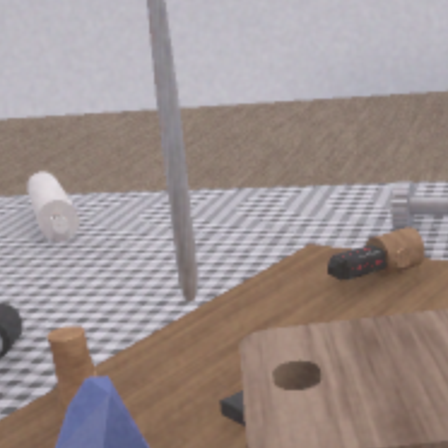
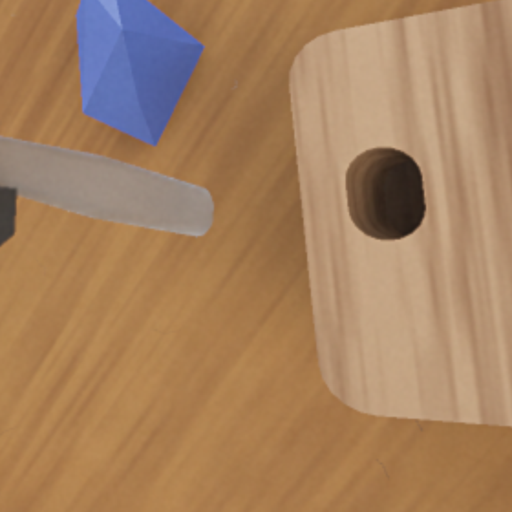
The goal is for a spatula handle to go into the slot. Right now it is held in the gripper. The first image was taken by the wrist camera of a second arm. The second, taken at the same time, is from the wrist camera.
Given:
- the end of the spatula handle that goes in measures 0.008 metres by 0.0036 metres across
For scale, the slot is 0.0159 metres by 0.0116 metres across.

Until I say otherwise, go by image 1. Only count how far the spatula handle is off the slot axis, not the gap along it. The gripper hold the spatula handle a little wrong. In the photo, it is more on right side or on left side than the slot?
Left side

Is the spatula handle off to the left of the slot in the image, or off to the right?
It's off to the left.
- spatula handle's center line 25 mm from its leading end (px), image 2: (147, 199)
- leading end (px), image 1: (190, 298)
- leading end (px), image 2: (206, 213)
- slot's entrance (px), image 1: (296, 375)

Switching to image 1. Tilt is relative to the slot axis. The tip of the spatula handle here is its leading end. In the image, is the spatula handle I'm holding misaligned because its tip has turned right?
No
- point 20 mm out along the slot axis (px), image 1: (289, 296)

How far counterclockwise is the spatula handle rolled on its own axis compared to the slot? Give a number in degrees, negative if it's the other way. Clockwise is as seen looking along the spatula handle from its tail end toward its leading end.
-8
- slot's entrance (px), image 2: (384, 193)
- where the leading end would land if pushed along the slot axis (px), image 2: (251, 215)

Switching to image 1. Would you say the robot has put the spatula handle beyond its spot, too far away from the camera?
No

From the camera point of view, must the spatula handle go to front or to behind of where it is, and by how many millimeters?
To behind, 2.1 mm

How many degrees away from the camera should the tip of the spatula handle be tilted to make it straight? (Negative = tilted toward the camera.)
4°

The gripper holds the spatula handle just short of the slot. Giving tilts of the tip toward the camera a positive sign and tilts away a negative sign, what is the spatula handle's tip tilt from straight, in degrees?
+4°
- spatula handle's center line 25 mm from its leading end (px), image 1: (177, 182)
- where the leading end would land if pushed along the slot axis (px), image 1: (205, 390)
